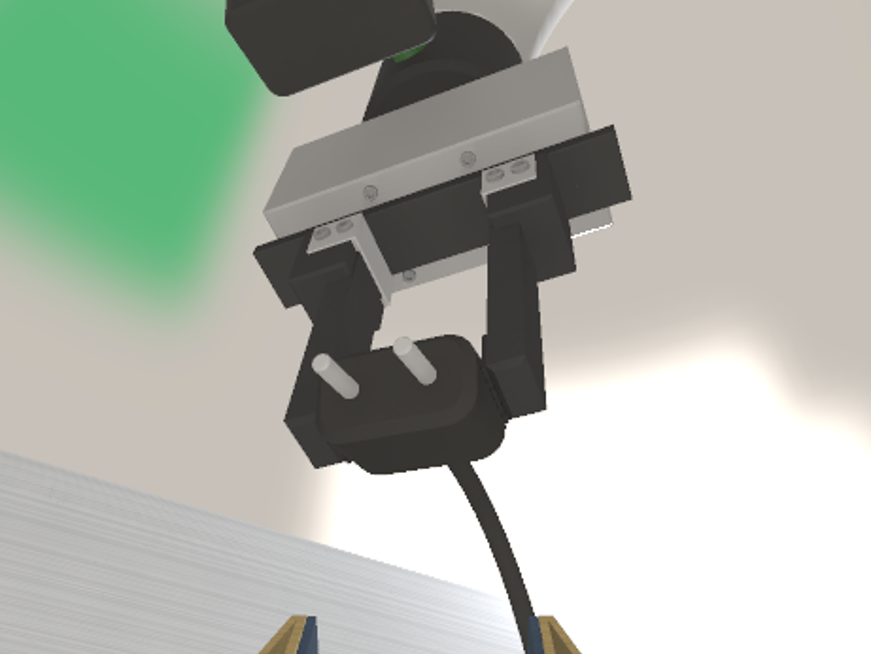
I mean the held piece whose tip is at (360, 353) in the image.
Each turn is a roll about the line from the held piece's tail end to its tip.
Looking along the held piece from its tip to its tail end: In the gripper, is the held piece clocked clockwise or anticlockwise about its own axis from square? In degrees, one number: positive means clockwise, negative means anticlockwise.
+5
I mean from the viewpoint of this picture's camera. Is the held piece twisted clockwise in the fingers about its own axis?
Yes
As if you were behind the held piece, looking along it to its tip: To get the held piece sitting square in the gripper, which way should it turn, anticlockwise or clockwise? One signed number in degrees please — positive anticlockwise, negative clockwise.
-5
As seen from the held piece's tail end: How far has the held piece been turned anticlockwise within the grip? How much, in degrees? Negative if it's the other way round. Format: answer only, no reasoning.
+5
